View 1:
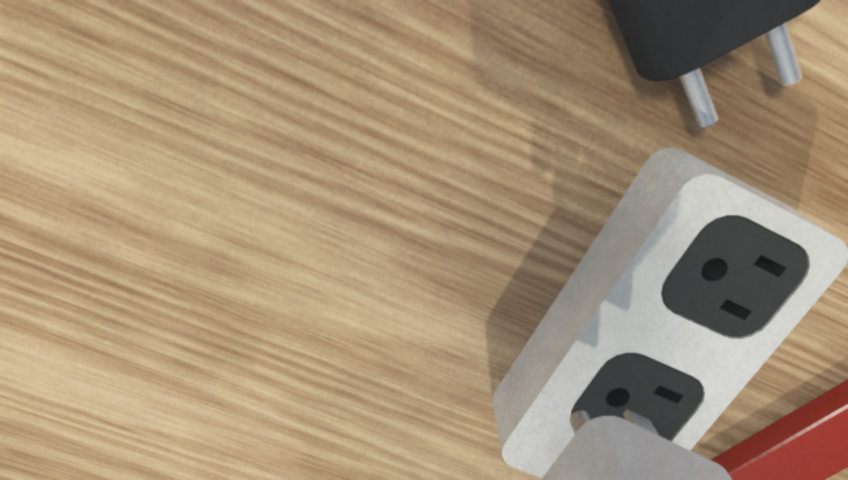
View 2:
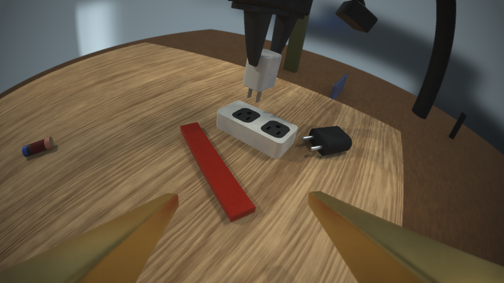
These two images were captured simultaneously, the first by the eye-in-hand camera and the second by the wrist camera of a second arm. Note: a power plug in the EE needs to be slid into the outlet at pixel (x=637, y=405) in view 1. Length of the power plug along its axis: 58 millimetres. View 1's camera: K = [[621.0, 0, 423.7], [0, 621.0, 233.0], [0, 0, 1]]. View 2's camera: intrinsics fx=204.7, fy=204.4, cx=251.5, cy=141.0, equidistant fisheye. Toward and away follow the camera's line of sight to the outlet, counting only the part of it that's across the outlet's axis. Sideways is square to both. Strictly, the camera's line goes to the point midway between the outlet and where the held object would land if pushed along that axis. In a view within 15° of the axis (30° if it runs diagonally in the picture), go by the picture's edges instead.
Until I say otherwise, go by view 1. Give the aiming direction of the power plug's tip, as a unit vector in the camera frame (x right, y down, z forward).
[-0.04, -0.34, 0.94]
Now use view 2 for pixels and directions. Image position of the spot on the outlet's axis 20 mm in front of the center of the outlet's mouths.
(248, 99)
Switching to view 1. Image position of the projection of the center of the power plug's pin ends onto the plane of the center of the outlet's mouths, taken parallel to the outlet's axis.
(582, 384)
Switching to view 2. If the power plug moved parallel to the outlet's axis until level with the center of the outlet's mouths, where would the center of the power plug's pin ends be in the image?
(254, 110)
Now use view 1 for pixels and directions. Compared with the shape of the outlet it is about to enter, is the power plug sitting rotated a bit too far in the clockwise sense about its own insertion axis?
Yes
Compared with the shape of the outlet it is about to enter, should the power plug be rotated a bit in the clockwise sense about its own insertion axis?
No
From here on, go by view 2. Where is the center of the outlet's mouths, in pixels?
(246, 114)
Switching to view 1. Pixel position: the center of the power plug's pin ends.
(600, 428)
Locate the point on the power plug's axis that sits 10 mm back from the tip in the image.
(615, 458)
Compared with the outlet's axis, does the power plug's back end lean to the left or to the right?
right
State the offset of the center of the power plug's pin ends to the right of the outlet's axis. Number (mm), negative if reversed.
-10
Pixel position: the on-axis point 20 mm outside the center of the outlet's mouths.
(667, 464)
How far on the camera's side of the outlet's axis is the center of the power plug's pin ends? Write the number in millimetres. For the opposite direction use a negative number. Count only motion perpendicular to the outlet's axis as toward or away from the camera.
13
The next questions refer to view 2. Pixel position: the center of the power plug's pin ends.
(255, 98)
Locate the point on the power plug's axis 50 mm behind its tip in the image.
(264, 59)
